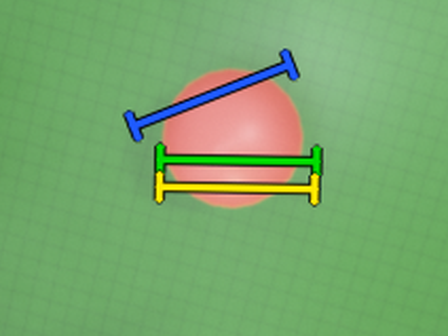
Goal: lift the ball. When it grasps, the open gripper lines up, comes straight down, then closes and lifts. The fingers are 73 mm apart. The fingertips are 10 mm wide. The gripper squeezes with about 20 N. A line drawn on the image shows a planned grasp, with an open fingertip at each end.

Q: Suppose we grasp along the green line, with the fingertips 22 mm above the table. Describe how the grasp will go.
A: It's held firmly, and lifts cleanly.
